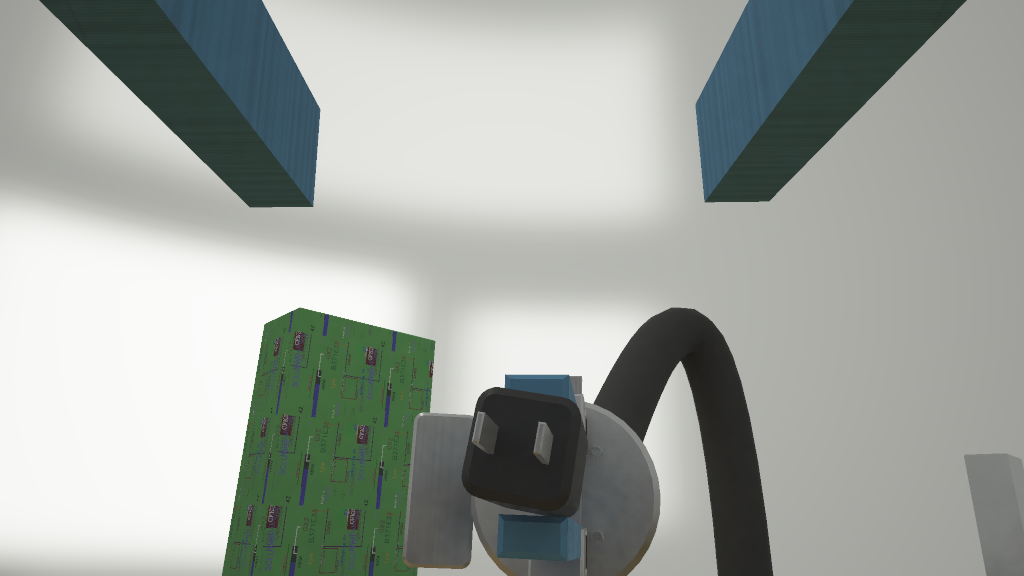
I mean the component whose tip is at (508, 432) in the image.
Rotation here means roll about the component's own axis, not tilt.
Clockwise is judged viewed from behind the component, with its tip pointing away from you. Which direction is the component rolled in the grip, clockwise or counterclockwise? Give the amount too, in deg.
8.3 deg counterclockwise
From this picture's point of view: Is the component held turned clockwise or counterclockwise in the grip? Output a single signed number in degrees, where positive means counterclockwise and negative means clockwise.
-8.3
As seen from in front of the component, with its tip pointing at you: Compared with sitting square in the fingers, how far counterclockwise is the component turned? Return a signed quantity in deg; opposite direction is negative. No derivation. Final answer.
-8.3
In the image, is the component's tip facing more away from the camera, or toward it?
toward
